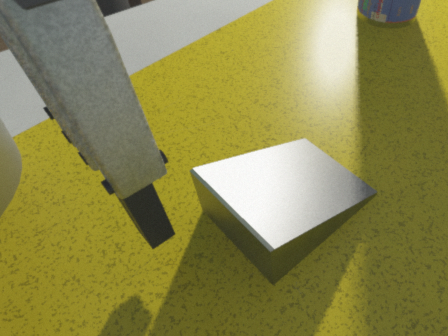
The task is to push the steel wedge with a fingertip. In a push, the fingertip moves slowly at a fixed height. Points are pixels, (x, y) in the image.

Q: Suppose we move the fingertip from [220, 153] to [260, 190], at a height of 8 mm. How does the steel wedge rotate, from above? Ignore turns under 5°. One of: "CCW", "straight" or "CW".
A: straight
